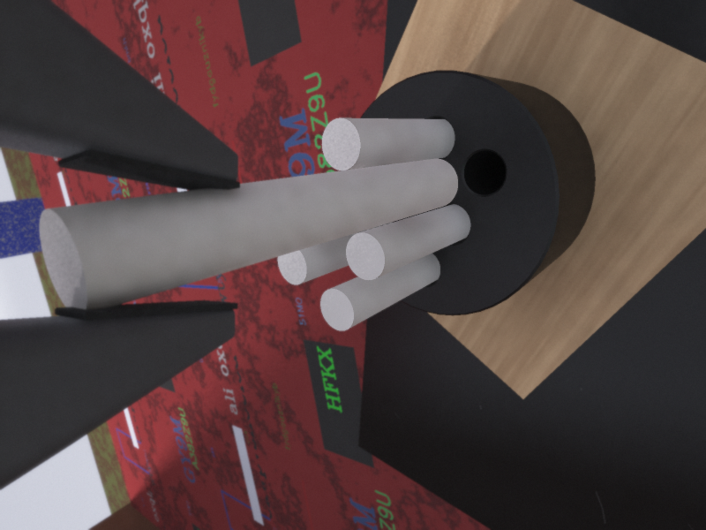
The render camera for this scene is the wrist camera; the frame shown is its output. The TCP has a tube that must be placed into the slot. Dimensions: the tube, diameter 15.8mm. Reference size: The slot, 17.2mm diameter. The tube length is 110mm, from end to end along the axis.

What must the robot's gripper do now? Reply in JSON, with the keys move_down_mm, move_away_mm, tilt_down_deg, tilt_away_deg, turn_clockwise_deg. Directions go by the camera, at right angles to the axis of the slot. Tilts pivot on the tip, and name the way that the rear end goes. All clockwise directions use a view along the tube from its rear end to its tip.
{"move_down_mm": 0.0, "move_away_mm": 0.0, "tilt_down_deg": 0, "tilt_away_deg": 0, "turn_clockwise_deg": 0}

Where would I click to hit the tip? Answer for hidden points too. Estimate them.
[437, 183]

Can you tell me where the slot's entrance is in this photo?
[483, 173]

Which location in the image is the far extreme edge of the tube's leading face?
[419, 186]

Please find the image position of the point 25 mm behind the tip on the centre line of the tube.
[395, 192]

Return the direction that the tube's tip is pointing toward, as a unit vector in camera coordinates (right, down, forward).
[0.63, -0.24, 0.74]

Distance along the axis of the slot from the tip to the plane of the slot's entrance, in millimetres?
37.6 mm

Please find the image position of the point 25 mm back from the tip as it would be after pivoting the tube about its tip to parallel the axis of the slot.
[395, 192]

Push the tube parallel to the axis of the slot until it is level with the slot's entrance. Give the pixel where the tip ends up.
[483, 173]

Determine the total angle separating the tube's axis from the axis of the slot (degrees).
0
